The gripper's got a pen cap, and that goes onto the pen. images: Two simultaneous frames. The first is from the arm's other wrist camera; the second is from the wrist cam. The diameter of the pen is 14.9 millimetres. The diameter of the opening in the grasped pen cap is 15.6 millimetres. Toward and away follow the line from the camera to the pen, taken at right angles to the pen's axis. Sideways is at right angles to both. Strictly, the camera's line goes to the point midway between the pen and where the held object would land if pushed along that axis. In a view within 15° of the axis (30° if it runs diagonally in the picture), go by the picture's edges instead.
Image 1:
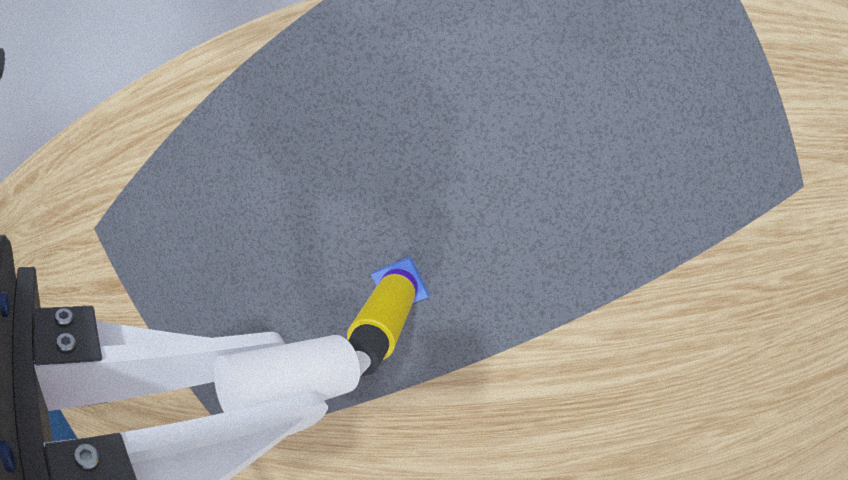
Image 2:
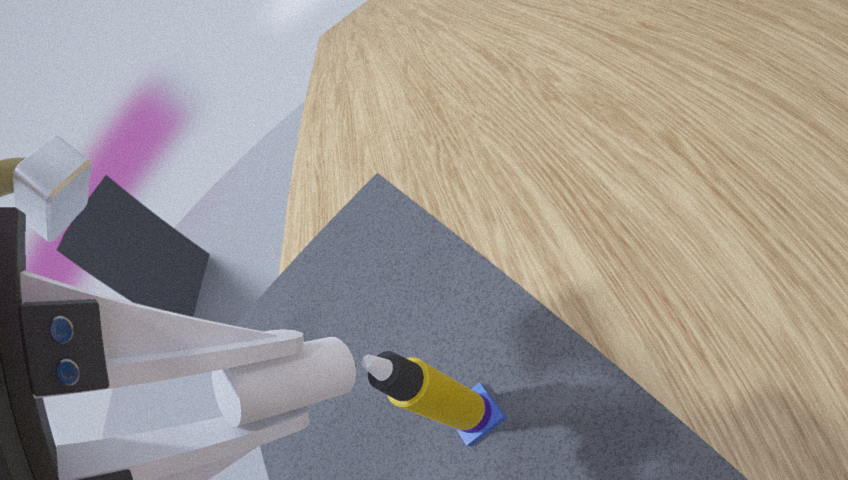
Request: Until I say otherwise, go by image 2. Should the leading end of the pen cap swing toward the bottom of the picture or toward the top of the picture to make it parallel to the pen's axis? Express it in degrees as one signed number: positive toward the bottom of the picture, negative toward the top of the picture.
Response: 33
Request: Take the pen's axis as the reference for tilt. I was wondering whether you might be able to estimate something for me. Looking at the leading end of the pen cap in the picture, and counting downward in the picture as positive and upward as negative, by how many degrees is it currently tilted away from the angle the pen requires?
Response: -33°
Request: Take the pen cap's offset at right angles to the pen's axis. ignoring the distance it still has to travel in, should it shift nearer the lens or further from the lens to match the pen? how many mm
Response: nearer the lens, 5.4 mm
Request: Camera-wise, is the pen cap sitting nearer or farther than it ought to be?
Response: farther
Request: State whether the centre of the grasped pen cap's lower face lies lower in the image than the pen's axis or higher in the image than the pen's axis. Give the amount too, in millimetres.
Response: lower, 5.5 mm
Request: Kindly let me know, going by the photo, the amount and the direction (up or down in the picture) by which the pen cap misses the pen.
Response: Down, 5.5 mm
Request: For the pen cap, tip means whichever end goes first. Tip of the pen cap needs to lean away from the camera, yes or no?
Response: No
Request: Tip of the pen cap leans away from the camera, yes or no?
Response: Yes
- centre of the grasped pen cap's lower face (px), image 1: (340, 363)
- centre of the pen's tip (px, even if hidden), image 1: (352, 374)
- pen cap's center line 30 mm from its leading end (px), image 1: (253, 385)
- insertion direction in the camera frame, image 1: [0.16, -0.29, 0.94]
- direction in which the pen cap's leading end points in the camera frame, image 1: [0.62, 0.00, 0.78]
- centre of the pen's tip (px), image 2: (366, 361)
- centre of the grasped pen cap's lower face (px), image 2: (336, 365)
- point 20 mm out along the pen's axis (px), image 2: (320, 335)
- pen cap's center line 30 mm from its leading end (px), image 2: (250, 386)
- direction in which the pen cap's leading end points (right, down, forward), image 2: [0.62, 0.00, 0.78]
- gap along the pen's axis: 5.4 mm
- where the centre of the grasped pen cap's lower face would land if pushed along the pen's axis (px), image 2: (348, 371)
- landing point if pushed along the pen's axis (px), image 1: (346, 354)
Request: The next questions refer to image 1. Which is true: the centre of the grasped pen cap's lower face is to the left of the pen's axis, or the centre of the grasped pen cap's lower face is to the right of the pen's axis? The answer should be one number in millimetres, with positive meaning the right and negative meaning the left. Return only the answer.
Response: -4.9
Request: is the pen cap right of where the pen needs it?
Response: no
